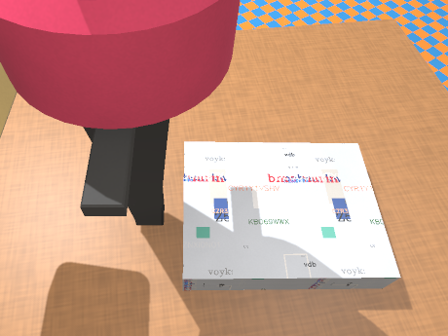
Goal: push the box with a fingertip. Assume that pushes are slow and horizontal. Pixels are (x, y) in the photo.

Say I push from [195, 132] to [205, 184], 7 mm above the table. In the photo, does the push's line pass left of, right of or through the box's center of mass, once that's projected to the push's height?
Left of it

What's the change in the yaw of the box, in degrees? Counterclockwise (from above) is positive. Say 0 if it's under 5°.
18
